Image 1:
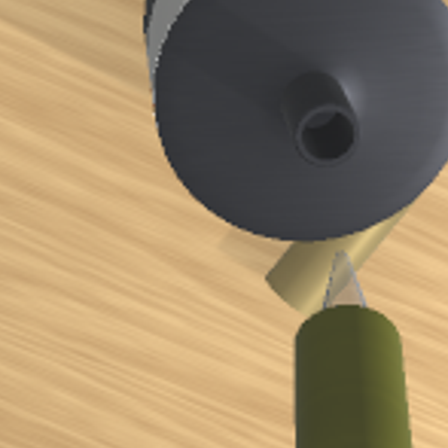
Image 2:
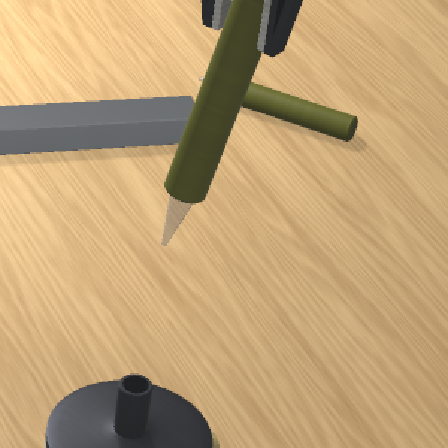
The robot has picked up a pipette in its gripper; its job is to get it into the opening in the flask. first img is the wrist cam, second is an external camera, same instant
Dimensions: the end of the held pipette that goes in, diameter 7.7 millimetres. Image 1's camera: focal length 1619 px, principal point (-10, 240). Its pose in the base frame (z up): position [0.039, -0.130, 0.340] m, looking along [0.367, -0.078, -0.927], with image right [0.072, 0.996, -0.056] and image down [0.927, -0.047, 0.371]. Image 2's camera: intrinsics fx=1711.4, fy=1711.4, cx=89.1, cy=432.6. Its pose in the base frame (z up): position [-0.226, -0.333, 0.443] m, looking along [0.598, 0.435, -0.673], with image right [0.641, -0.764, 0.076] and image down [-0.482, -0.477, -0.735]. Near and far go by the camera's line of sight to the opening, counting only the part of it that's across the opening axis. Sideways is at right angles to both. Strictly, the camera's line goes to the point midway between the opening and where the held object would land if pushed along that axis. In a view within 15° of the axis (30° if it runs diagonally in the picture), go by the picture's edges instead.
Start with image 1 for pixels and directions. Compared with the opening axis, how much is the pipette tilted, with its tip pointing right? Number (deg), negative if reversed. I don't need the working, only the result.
+10
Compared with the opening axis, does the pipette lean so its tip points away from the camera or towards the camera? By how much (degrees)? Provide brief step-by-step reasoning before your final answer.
Tip at (341, 255)
30 mm back along its center line: (350, 406)
If it were straight, that would be at (380, 355)
The difference has a component of 41.3 px away from the camera
At about 7.83 px/mm, that's 41.3 / 7.83 = 5.3 mm
Its back end leans asin(5.3 / 30) = 10° that way, so its tip points towards the camera
Final answer: towards, 10°
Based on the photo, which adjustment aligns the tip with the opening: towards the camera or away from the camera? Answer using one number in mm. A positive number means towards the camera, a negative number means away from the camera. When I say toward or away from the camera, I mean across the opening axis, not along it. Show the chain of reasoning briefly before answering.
Image 1: tip at (341, 255), opening at (327, 135)
Image 2: tip at (163, 245), opening at (135, 384)
Let g be the gap along the axis, d the offset away from image 1's camera, and s the offset to the right in image 1
s ≈ -4.7 mm
In image 1 it looks 15.0 mm out along the axis: 0.34 g + 0.94 d + 0.02 s = 15.0
In image 2 it looks 42.3 mm out along the axis: 0.76 g + 0.63 d + 0.15 s = 42.3
Solving: g = 61.8 mm, d = -6.3 mm
Final answer: -6.3
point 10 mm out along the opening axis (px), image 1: (336, 155)
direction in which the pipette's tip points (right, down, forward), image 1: [0.14, -0.57, 0.81]
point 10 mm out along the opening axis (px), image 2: (138, 361)
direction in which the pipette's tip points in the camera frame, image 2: [-0.30, 0.77, 0.56]
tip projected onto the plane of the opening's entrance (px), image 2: (143, 400)
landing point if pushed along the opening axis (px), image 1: (287, 113)
